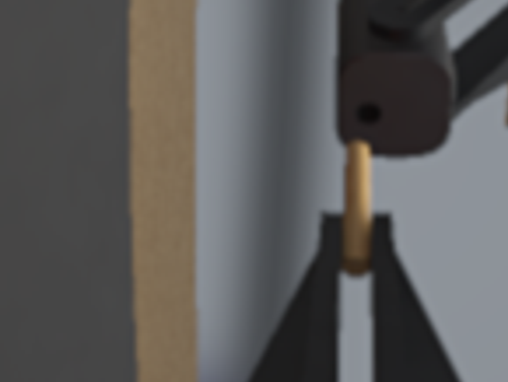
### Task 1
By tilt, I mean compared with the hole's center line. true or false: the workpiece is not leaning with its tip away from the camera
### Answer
false
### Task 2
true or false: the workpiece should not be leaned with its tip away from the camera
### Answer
true
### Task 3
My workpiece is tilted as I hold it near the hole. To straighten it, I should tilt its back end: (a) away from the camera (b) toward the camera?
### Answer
a
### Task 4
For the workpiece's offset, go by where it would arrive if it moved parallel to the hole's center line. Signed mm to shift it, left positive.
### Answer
-2.7 mm
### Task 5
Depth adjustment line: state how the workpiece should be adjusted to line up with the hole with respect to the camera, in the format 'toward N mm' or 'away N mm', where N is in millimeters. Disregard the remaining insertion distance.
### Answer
toward 1.6 mm
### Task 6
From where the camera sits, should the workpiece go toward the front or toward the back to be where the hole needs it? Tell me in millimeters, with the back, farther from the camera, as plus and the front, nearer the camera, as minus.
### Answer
-1.6 mm
